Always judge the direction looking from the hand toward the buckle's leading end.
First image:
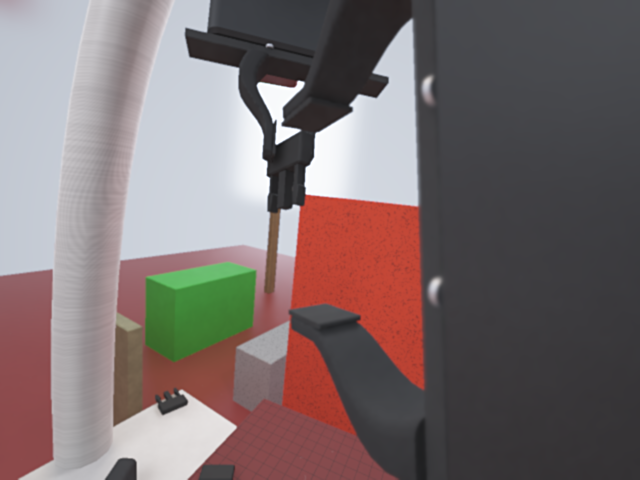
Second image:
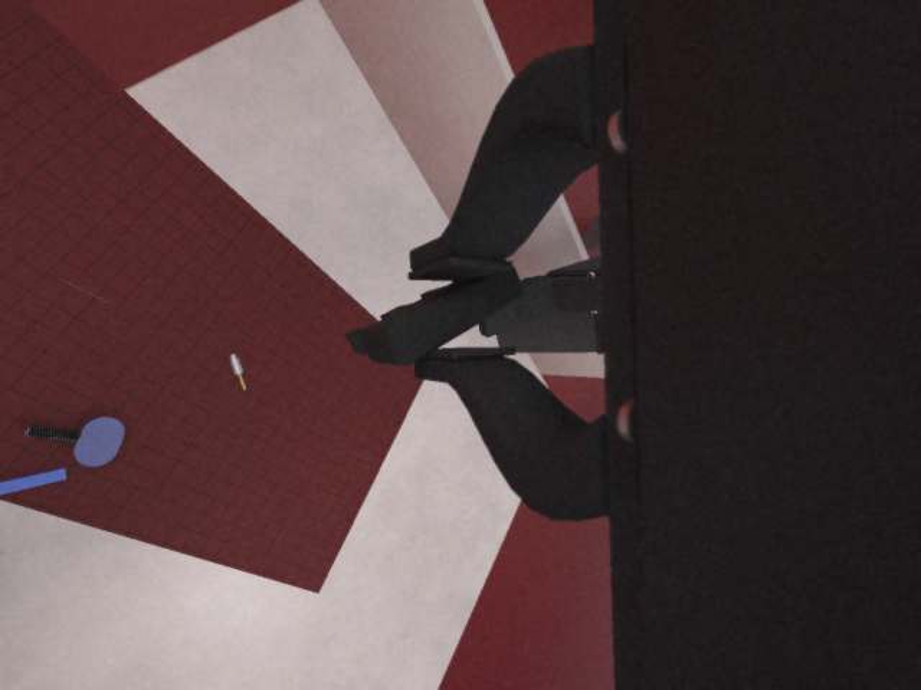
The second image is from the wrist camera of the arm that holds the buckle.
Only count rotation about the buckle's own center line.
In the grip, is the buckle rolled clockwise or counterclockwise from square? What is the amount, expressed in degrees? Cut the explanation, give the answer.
Counterclockwise, 26°

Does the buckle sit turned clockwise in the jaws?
No

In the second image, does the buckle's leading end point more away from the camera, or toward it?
Away
